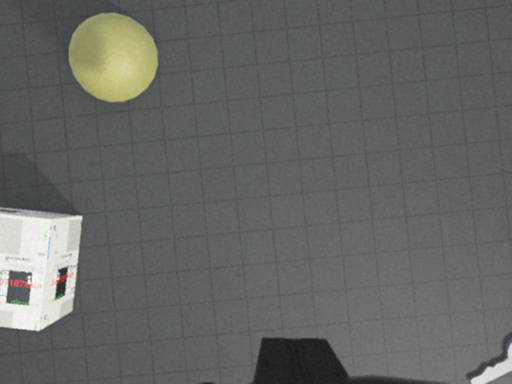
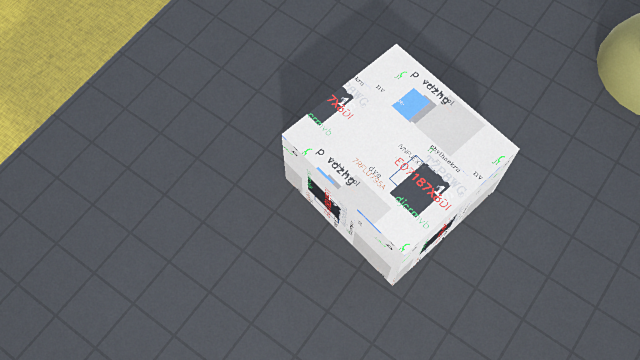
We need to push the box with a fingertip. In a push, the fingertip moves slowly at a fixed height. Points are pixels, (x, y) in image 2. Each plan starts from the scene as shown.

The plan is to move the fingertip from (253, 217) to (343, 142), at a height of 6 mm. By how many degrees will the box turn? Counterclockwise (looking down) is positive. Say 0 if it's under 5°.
-26

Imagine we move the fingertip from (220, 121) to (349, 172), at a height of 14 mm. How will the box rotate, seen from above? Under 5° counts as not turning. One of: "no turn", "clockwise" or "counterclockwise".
counterclockwise

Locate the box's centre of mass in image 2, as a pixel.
(394, 164)

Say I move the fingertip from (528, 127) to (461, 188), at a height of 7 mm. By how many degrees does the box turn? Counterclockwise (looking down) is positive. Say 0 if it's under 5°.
-13

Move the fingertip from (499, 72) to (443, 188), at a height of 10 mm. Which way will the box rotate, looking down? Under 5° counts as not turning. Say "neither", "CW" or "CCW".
CW
